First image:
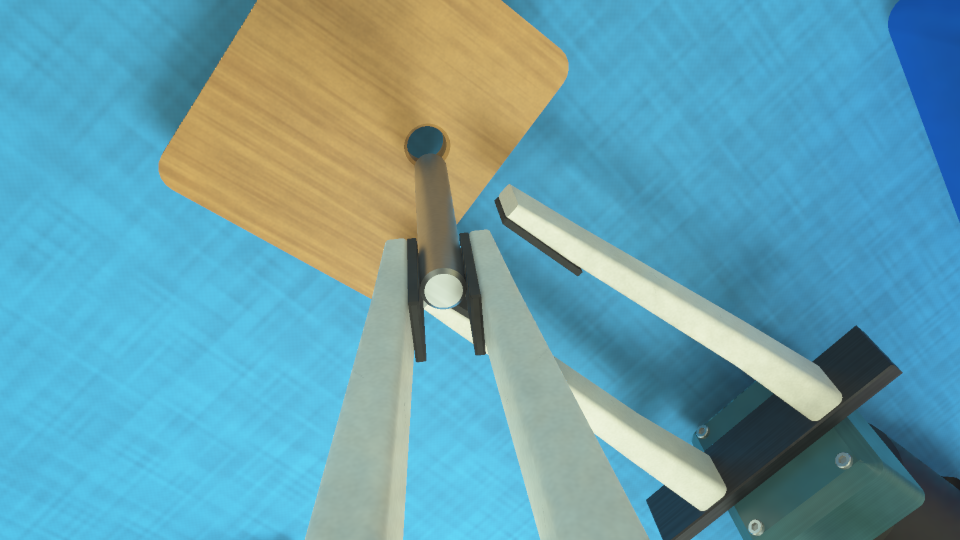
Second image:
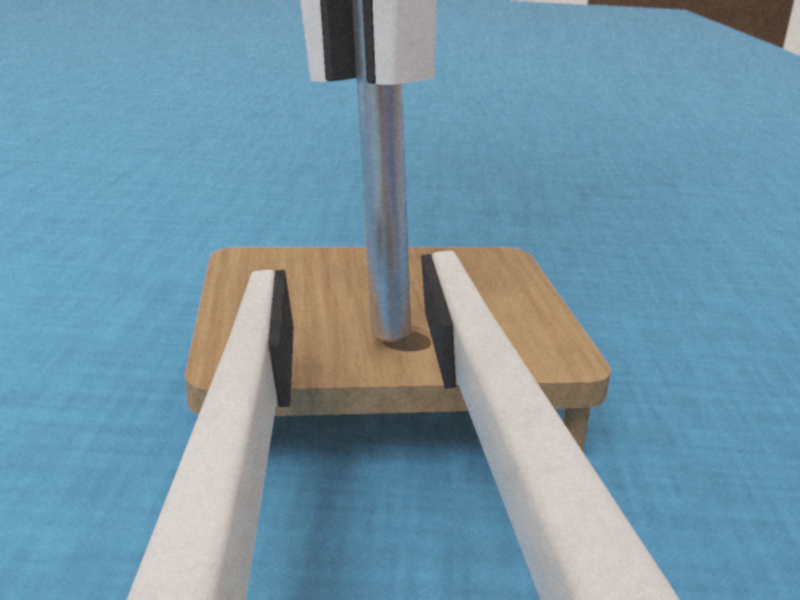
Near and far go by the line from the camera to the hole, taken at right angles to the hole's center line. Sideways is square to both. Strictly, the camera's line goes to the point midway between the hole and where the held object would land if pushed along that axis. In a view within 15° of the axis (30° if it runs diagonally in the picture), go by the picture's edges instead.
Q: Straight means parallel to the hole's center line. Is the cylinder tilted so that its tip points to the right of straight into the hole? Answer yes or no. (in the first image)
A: yes
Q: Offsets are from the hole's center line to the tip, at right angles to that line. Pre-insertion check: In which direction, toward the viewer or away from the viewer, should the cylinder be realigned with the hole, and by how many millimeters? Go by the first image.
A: Toward the viewer, 5 mm
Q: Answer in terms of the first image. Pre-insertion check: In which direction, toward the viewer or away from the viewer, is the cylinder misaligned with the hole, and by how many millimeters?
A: Away from the viewer, 5 mm
